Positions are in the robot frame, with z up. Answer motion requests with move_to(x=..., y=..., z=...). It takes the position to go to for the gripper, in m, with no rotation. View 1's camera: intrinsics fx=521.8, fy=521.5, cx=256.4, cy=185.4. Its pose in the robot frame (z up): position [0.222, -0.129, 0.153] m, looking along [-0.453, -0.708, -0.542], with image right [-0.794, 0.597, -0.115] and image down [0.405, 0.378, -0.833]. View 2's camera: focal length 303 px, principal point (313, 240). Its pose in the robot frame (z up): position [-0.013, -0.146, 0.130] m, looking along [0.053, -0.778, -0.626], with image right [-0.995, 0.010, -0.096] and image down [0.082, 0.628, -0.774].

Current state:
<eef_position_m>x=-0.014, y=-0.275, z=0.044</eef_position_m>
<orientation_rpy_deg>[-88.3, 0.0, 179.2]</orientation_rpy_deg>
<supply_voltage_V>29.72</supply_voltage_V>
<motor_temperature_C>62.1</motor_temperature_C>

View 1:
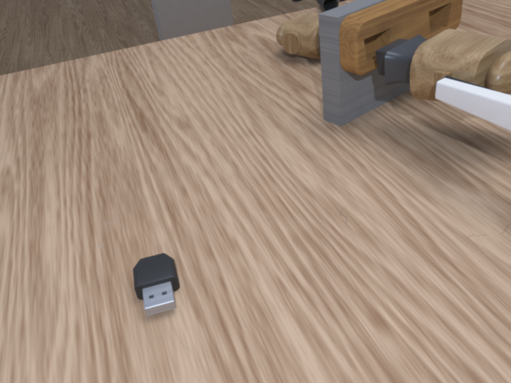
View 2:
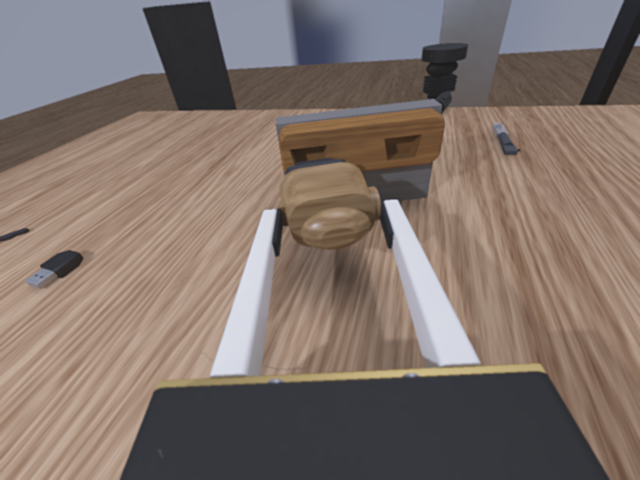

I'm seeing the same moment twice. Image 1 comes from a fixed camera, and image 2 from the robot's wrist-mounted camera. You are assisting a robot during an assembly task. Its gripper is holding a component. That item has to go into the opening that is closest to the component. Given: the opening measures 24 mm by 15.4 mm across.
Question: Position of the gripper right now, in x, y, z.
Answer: x=-0.014, y=-0.275, z=0.044
